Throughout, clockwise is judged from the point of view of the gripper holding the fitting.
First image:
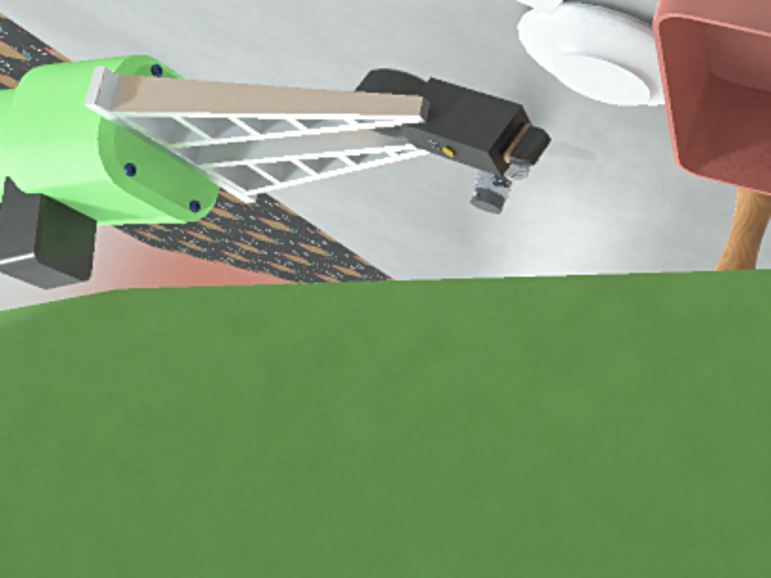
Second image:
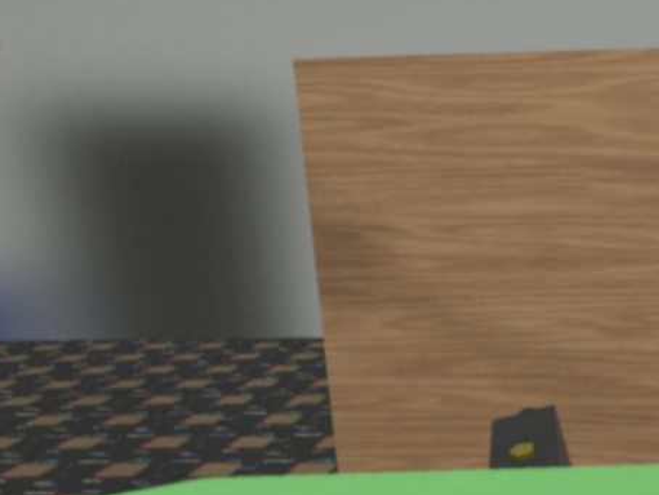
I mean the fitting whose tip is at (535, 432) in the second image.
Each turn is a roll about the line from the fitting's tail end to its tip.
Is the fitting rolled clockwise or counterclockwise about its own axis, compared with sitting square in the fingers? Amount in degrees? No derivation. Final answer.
13.9° counterclockwise
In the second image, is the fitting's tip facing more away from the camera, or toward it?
away
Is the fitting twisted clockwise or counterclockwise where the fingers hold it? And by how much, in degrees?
13.9° counterclockwise
